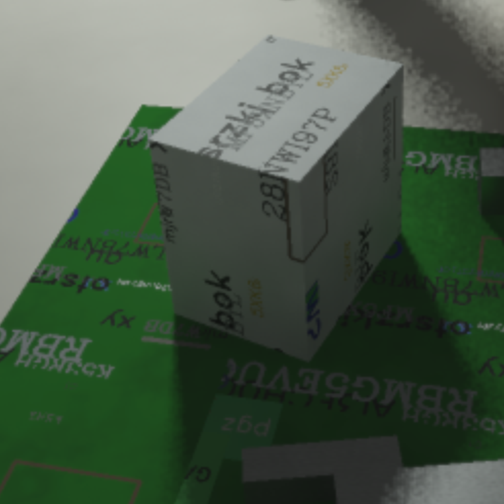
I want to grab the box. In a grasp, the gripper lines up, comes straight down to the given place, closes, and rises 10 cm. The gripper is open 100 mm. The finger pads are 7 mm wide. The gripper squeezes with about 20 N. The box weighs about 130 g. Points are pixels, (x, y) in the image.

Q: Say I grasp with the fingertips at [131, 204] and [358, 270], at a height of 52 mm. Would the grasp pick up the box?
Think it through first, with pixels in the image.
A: Way in: clear.
The fingers overlap it by 37 mm from their tips.
Width at the pads: 63 mm
Once gripped, the pads press on it head-on.
Weight: about 130 g
Center of mass: [287, 189], 45 mm horizontally from the middle of where it's gripped
The pads can hold that.
Answer: Yes
